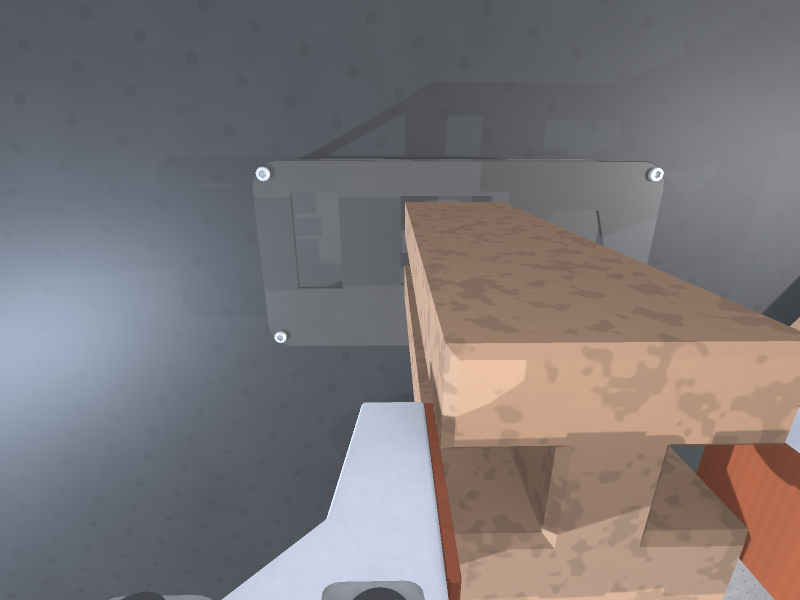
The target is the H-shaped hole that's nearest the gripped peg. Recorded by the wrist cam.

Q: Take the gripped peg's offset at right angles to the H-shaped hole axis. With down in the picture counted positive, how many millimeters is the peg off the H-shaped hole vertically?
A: -1.0 mm
